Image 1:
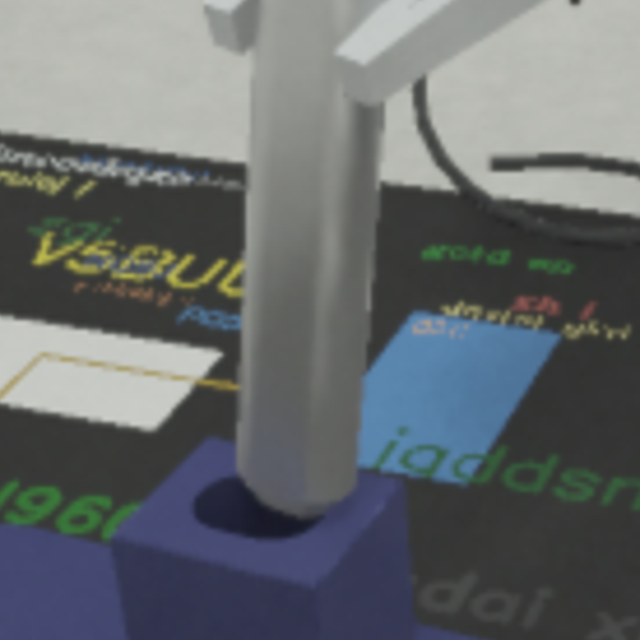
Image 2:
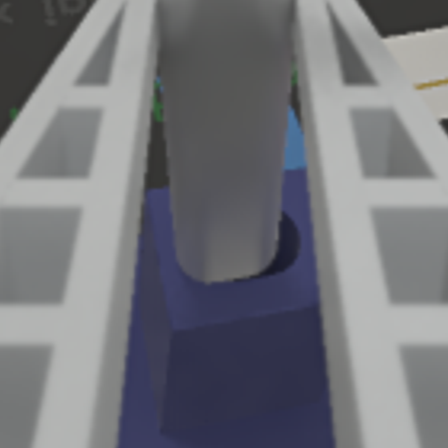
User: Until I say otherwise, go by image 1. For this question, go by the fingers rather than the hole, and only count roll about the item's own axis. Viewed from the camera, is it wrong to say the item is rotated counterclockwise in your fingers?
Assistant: No
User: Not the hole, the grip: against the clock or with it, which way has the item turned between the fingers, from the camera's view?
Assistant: against
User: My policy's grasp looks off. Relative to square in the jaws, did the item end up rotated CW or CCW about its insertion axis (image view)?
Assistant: CCW
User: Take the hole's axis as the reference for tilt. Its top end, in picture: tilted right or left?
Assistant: right
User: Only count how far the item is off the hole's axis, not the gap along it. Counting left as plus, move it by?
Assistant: 5 mm
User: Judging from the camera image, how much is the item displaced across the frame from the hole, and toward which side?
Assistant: 5 mm toward the right
